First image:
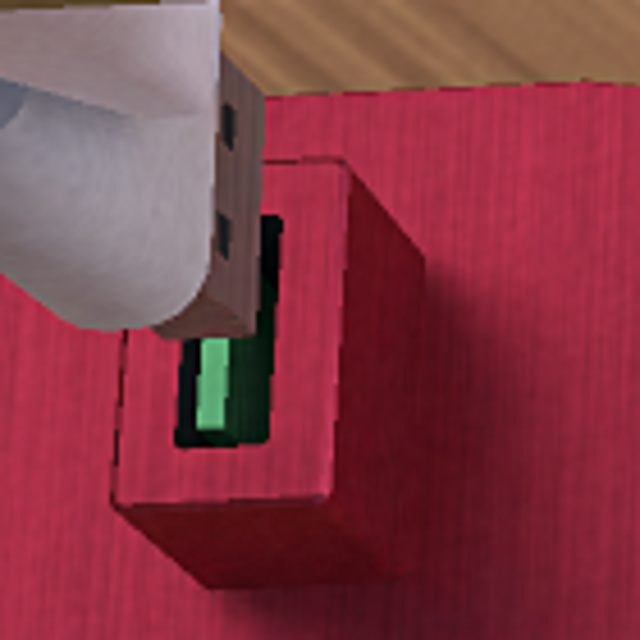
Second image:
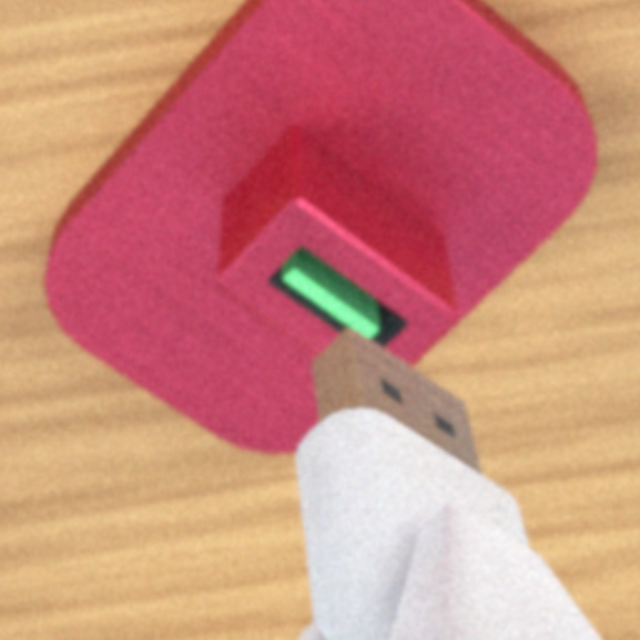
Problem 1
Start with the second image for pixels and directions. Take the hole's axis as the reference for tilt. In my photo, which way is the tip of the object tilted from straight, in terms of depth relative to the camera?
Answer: Toward the camera

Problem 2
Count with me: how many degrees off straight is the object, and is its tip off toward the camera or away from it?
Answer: 2 degrees, toward the camera.

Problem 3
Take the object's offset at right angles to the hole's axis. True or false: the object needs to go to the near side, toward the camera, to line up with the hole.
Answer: False

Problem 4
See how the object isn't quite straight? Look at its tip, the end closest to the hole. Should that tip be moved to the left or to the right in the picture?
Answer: Right

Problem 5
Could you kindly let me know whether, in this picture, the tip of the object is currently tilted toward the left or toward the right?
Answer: The tip is tilted toward the left.

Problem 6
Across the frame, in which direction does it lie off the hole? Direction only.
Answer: right

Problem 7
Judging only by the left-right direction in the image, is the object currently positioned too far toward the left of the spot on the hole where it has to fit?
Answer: No

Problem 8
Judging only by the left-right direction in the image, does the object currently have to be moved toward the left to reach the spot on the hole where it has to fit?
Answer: Yes
